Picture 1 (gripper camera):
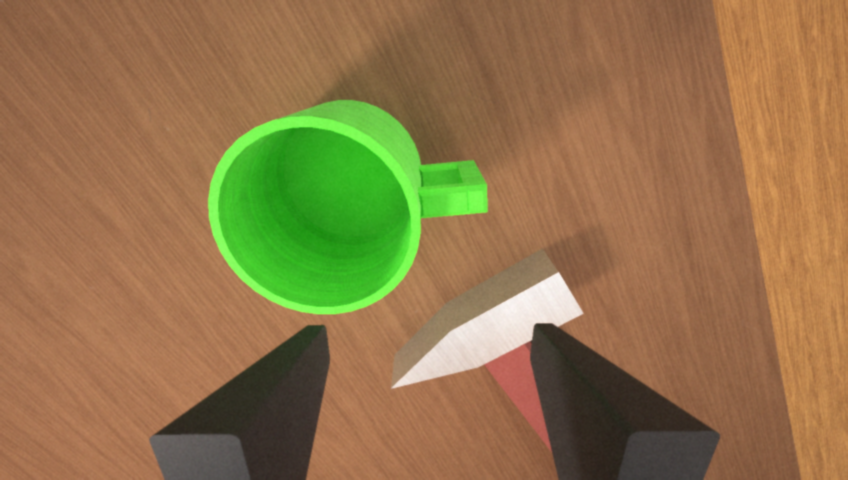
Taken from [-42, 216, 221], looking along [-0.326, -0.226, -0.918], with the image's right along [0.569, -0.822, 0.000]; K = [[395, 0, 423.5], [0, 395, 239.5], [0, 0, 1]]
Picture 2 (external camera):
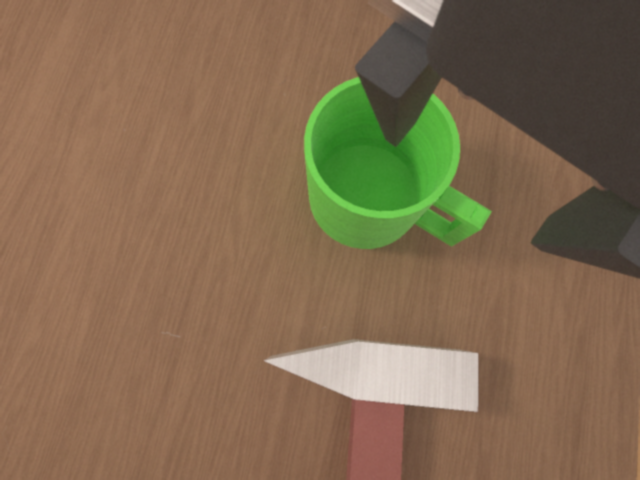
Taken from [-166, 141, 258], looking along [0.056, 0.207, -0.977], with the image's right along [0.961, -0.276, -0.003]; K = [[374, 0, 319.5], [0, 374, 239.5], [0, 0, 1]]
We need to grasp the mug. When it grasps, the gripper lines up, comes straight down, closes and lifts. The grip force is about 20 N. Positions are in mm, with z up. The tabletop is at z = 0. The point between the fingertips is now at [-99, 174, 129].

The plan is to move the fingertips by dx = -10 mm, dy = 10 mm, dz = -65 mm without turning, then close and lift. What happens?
It's held firmly, and lifts cleanly.

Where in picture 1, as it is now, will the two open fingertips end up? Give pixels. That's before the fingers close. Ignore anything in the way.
[330, 253] and [462, 252]

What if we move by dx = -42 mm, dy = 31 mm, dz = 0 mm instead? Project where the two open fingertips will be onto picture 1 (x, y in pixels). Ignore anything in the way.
[170, 387] and [362, 385]

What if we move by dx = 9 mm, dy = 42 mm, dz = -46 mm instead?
[266, 190] and [427, 188]
